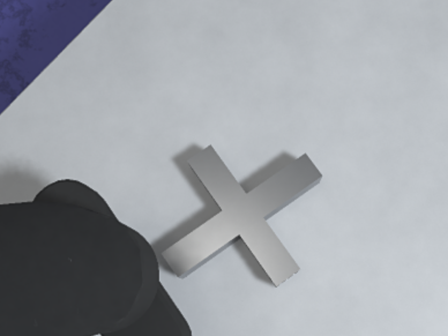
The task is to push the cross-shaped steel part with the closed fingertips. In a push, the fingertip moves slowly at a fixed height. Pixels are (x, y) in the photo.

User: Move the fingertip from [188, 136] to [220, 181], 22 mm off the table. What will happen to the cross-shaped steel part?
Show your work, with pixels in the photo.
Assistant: In the photo, it goes mostly down.
The center of mass is at [243, 216].
The push's line passes through the center of mass.
Pushing down, through the center of mass, slides it with almost no turn.
Answer: It slides along with almost no turn.
